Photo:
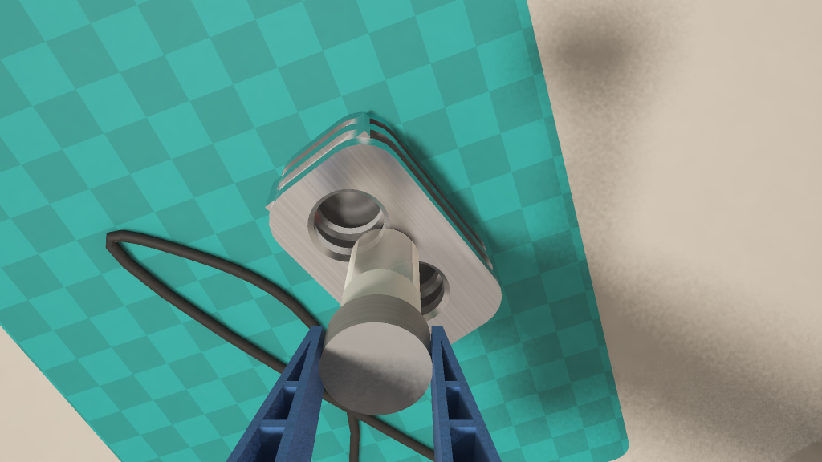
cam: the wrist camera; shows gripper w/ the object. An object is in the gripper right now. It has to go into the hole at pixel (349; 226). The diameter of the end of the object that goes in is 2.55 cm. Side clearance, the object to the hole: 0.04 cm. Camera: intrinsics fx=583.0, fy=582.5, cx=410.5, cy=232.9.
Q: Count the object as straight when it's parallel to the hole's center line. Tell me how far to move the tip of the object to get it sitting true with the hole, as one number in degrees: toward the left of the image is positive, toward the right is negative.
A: 4°
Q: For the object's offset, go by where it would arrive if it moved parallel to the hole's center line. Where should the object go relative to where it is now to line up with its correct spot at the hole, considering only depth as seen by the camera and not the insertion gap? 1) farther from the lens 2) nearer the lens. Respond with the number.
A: 2
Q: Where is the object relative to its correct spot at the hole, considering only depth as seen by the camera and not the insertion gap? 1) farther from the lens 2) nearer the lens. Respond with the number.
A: 1
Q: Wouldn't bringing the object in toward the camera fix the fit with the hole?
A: Yes
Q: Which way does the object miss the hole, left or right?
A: right
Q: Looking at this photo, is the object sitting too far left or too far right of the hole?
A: It's sitting too far right.
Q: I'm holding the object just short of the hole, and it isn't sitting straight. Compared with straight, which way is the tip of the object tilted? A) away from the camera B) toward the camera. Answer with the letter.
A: A
